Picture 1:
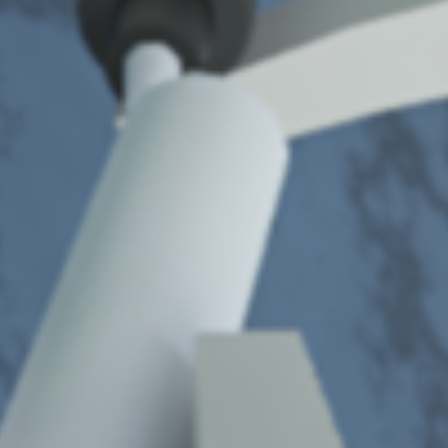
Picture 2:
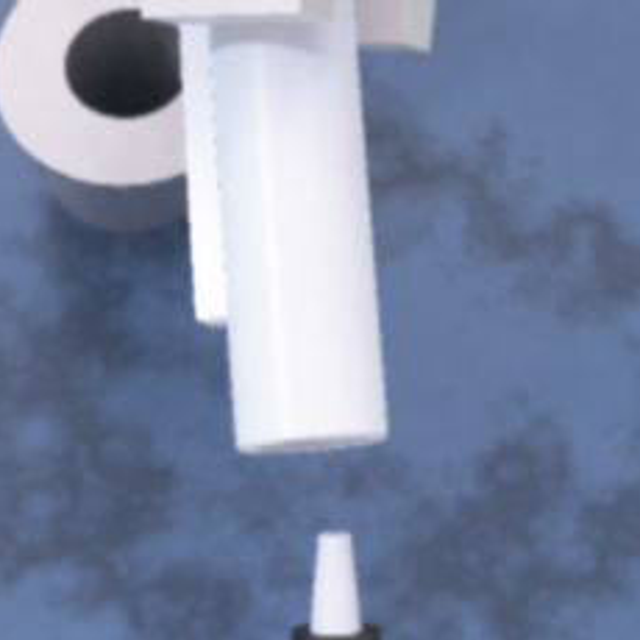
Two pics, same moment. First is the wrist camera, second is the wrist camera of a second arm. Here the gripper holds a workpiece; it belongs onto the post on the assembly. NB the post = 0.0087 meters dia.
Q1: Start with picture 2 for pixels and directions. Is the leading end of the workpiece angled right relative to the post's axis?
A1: yes

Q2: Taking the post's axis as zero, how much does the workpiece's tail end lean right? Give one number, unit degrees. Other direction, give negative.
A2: -4

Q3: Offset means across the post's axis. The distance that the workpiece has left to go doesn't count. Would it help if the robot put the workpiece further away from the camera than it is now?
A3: Yes

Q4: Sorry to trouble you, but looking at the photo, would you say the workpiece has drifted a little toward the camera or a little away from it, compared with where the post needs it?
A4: toward

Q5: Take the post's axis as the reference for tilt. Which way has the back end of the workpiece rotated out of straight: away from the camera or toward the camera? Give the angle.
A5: Away from the camera, 9°

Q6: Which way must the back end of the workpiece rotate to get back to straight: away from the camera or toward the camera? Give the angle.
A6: Toward the camera, 9°
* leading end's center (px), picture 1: (204, 145)
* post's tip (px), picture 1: (141, 109)
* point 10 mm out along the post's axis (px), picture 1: (128, 161)
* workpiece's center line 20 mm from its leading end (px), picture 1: (151, 299)
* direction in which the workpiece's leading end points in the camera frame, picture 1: [0.18, -0.59, 0.79]
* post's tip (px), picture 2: (334, 534)
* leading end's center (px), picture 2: (312, 444)
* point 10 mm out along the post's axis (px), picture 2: (333, 418)
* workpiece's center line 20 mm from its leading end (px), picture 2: (294, 207)
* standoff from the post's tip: 8 mm
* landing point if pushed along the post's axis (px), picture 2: (313, 543)
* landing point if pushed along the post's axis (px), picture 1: (211, 103)

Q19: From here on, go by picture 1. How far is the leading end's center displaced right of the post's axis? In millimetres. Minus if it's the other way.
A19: 5

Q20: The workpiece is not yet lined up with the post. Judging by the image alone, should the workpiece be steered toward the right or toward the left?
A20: Toward the left

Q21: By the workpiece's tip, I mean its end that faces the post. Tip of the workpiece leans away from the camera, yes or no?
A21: No
